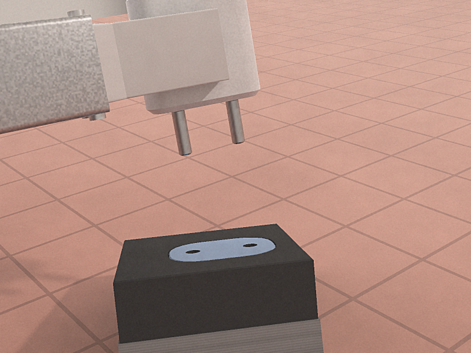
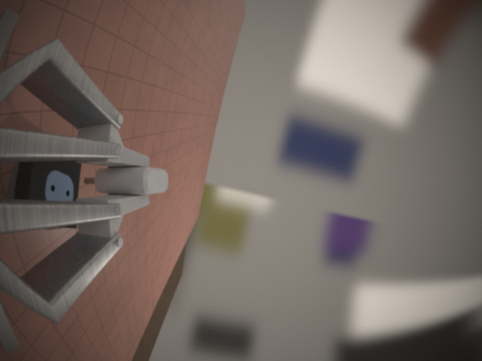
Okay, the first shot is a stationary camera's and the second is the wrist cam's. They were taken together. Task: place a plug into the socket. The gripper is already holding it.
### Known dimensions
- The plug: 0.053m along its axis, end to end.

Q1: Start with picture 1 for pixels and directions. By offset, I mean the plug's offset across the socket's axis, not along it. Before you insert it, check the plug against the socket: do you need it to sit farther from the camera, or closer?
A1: Closer

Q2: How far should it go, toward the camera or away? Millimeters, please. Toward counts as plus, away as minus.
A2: +6.7 mm

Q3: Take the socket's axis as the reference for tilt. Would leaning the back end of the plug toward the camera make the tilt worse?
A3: Yes

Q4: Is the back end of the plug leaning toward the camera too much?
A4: Yes

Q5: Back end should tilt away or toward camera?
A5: away

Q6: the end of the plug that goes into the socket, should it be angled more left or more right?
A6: left
